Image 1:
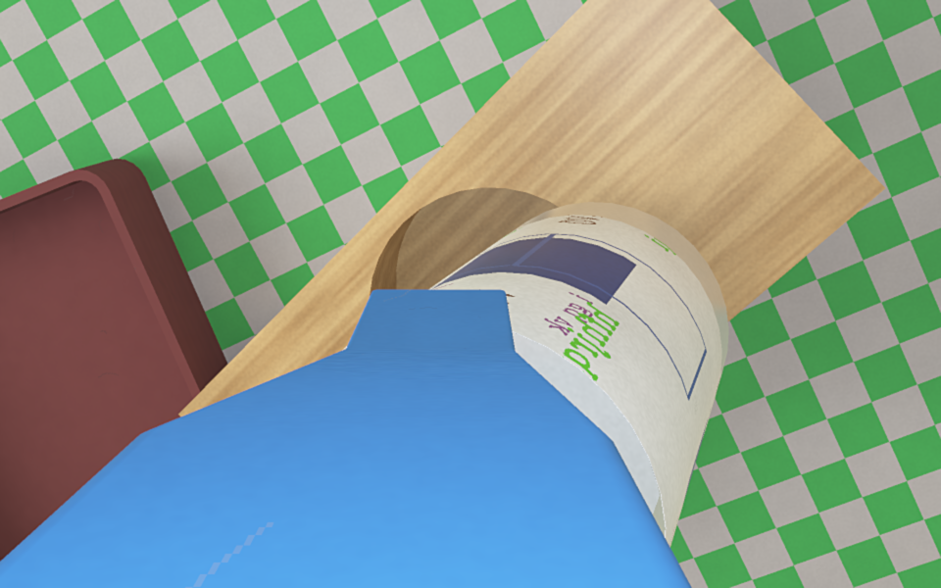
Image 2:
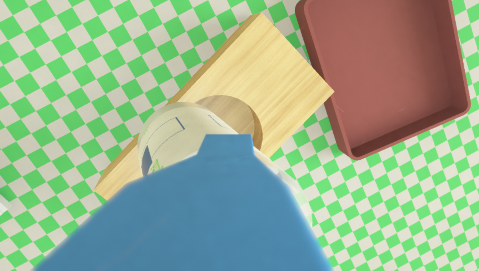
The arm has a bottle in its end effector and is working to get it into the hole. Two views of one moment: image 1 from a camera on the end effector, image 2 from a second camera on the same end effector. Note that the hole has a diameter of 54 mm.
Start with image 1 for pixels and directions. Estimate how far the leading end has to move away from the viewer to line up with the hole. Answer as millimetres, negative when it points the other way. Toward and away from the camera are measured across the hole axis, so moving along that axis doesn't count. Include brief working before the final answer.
Image 1: leading end at (599, 326), hole at (493, 313)
Image 2: leading end at (182, 144), hole at (219, 138)
Let g be the gap along the axis, d the offset away from image 1's camera, and s the offset to the right in image 1
s ≈ 21.5 mm
In image 1 it looks -7.4 mm out along the axis: 0.31 g + 0.94 d - 0.15 s = -7.4
In image 2 it looks -4.9 mm out along the axis: 0.29 g - 0.76 d - 0.58 s = -4.9
Solving: g = 7.8 mm, d = -7.0 mm
Answer: 7.0

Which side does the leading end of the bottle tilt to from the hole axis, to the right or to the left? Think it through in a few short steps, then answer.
Leading end at (599, 326)
30 mm back along its center line: (565, 372)
If it were straight, that would be at (591, 375)
The difference has a component of 25.3 px to the left
At about 5.73 px/mm, that's 25.3 / 5.73 = 4.4 mm
Its rear end leans asin(4.4 / 30) = 8° that way, so its leading end points to the right
Answer: Right

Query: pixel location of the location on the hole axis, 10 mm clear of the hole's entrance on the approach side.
(486, 327)

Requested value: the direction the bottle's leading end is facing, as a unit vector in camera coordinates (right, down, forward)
[0.31, -0.24, 0.92]

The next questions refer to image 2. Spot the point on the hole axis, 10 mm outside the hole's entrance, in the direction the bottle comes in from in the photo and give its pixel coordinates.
(221, 143)

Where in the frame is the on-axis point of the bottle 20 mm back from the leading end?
(188, 155)

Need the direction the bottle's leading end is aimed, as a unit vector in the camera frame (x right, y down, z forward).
[-0.31, -0.25, 0.92]

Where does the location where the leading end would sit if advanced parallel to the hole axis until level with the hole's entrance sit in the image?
(182, 141)

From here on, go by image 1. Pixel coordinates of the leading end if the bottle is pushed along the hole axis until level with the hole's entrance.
(600, 315)
